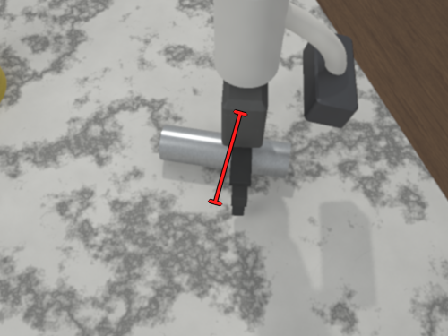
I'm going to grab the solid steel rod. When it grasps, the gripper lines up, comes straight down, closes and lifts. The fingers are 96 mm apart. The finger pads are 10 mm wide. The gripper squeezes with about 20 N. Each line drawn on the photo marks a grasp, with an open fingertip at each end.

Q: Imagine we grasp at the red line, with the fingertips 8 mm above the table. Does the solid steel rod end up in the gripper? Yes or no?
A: Yes
